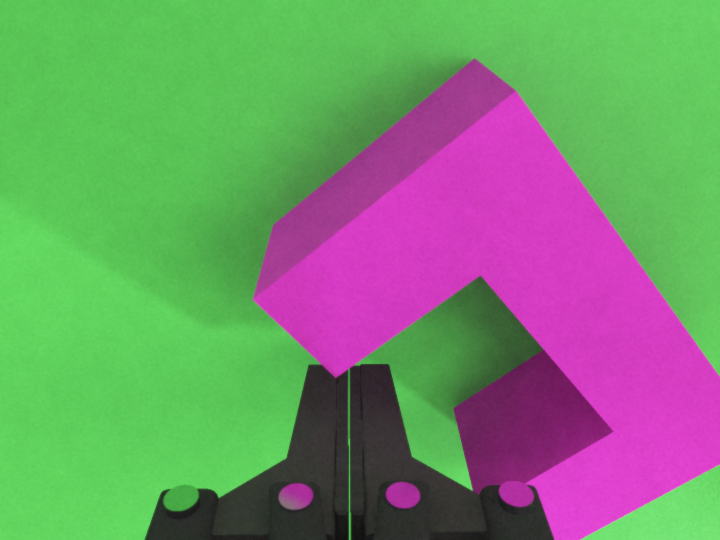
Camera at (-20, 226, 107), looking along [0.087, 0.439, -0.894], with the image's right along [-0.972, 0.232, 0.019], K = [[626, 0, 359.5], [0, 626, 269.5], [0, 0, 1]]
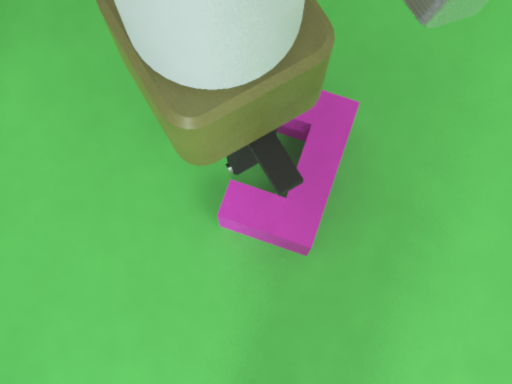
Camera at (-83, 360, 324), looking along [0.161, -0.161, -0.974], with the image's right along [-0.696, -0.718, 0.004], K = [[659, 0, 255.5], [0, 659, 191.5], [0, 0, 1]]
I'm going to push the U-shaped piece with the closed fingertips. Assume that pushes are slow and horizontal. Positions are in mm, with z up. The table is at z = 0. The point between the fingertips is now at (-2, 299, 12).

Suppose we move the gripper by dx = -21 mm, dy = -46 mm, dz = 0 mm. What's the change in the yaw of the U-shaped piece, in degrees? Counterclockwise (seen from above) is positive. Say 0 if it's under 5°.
-44

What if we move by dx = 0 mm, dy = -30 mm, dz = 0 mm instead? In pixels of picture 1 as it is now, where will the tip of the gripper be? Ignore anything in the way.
(307, 265)
